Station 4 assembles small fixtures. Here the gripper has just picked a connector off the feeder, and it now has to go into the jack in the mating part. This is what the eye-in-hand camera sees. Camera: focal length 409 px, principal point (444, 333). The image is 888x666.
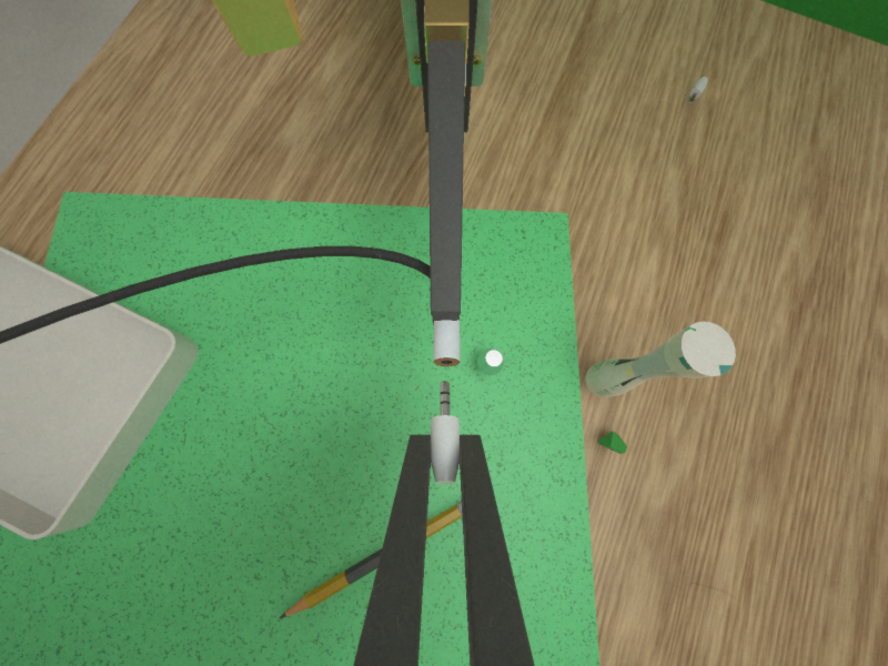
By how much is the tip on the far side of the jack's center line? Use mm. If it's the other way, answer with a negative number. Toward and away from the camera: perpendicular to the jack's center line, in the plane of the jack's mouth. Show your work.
Tip at (444, 382), jack at (446, 362)
Gap along the axis ≈ 4.2 mm
Pushed straight in, it lands at (444, 371)
Its miss has a component of 9.1 px farther from the camera
Scale that way ≈ 0.93 px/mm
Offset = 9.1 / 0.93 = 9.8 mm
So: 9.8
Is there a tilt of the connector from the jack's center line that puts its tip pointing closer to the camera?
No
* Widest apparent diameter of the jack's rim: 11 px
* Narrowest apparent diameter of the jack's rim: 4 px
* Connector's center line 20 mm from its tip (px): (445, 437)
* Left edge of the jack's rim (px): (440, 362)
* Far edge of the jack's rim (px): (446, 364)
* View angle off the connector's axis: 66°
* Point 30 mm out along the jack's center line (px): (446, 453)
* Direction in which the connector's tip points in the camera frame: [0.00, -0.86, 0.51]
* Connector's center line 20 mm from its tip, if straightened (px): (444, 439)
